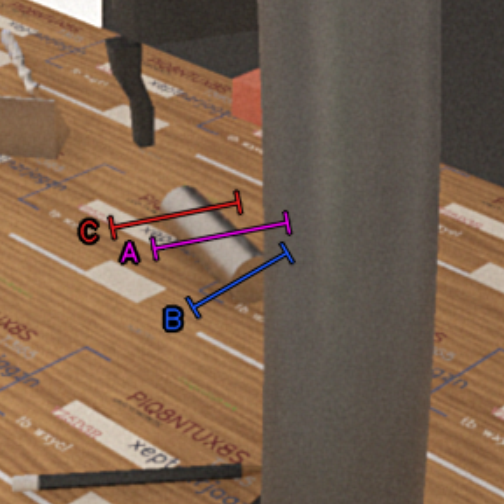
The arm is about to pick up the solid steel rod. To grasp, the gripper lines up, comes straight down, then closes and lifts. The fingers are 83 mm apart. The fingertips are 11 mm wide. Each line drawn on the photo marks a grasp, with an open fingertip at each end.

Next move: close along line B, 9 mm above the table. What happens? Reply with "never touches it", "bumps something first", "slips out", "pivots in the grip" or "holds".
pivots in the grip
